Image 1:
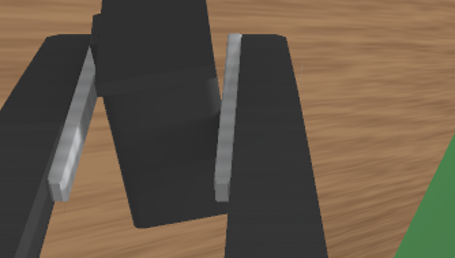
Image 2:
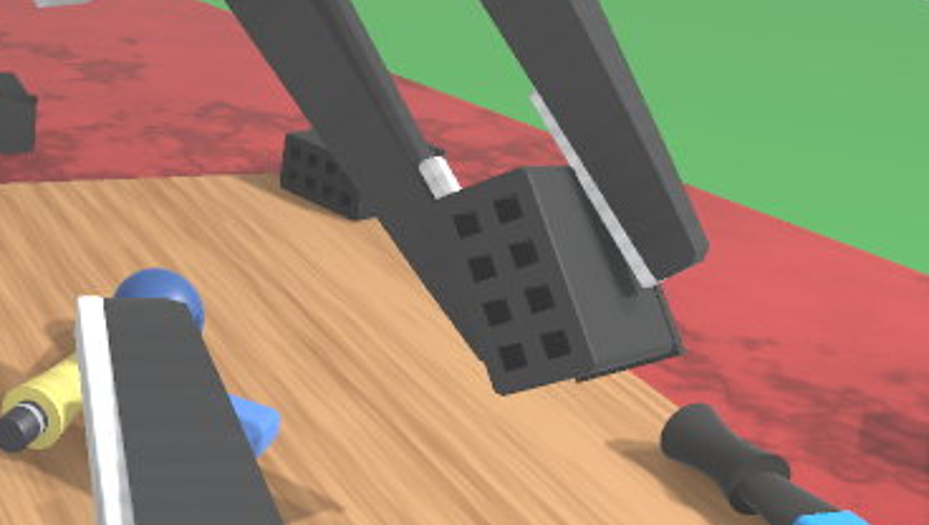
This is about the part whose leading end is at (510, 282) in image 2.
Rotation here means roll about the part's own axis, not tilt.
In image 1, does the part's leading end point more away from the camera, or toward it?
Away
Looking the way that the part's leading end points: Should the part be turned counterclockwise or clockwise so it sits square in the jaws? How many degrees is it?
Clockwise, 9°
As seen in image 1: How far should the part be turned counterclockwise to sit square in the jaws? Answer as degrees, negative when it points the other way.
-9
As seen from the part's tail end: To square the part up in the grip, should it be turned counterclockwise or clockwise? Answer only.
Clockwise
